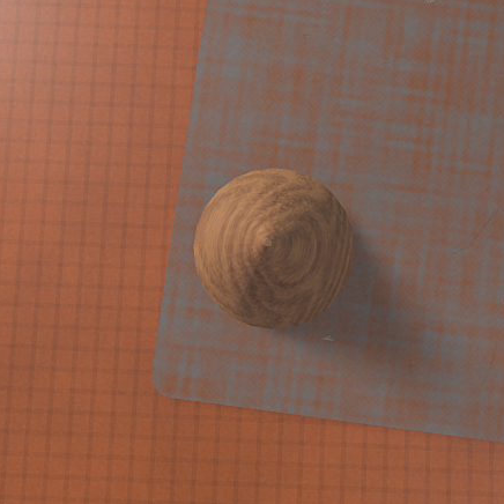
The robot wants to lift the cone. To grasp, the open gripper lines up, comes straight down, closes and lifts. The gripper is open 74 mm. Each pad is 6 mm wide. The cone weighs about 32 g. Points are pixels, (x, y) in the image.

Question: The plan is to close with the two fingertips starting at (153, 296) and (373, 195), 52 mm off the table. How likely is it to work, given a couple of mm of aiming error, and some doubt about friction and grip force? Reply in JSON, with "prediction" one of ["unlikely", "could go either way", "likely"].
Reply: {"prediction": "unlikely"}
